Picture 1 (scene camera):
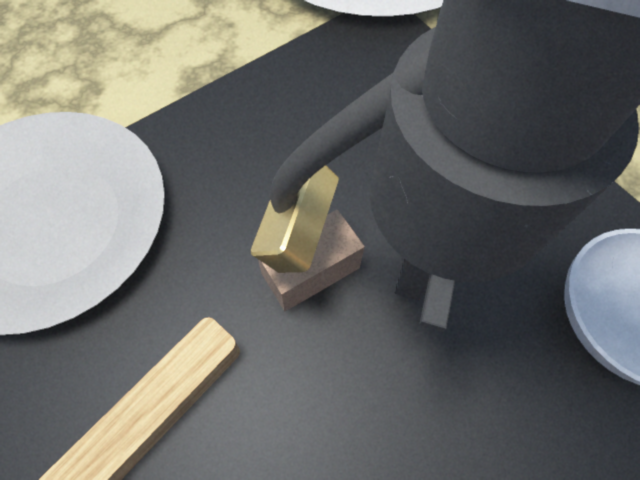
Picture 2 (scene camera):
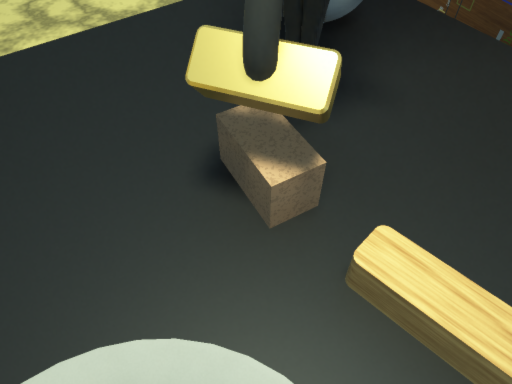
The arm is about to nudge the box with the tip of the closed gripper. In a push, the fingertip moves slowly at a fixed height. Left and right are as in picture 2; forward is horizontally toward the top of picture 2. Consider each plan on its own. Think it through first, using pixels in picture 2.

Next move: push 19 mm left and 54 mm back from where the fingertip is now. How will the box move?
Center of mass: [267, 160]
Path: [297, 102] to [272, 160]
The line of the push goes through the center of mass.
The fingertip meets that side 42° from head-on, so it slides along it, and the force ends up right of the center of mass.
That turns it counterclockwise.
Answer: It slides, and turns counterclockwise by about 20° (seen from above).

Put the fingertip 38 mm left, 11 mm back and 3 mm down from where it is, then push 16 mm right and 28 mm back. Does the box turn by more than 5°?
Center of mass: [267, 160]
Path: [240, 116] to [265, 145]
Looking along the push, its line passes 11 mm left of the center of mass.
Pushing on the left turns it clockwise.
Answer: Yes.

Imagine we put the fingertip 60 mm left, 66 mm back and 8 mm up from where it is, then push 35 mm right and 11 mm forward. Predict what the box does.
Center of mass: [267, 160]
Path: [200, 166] to [262, 153]
Looking along the push, its line passes 8 mm left of the center of mass.
Pushing on the left turns it clockwise.
Answer: It slides, and turns clockwise by about 40° (seen from above).
